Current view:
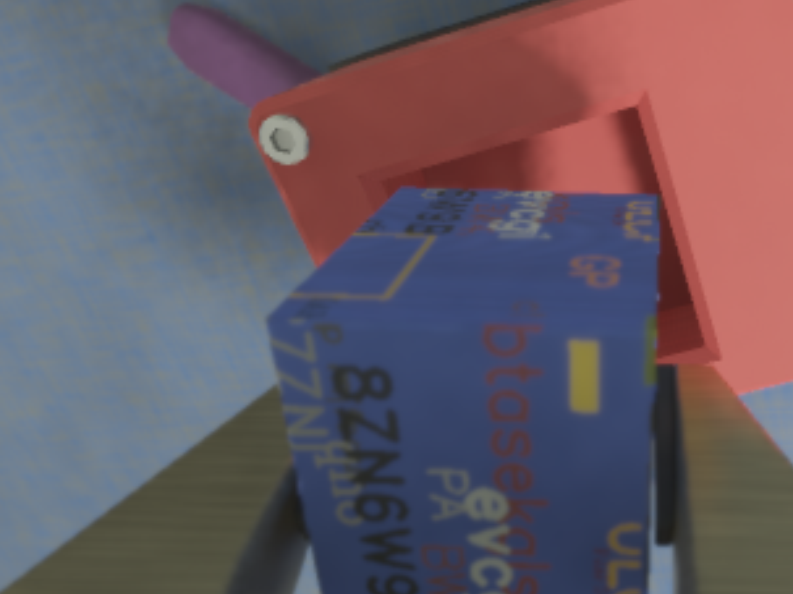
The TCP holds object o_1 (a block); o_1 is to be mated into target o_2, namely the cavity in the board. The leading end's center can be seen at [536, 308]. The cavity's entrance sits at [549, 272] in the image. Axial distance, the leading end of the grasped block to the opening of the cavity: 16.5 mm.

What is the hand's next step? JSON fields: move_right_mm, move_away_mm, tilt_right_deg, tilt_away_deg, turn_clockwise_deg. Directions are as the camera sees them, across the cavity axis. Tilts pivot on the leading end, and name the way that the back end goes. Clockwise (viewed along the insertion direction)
{"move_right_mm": 0.2, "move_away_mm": 1.1, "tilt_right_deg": 1, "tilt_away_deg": -1, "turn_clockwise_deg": -17}
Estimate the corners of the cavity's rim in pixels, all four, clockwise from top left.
[376, 184], [636, 107], [706, 351], [475, 411]
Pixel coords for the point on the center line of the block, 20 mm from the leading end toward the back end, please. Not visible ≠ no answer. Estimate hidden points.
[510, 382]
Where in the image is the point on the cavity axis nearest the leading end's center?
[535, 316]
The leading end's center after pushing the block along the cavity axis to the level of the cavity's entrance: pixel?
[550, 265]
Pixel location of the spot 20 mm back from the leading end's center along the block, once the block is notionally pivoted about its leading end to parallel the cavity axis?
[513, 380]
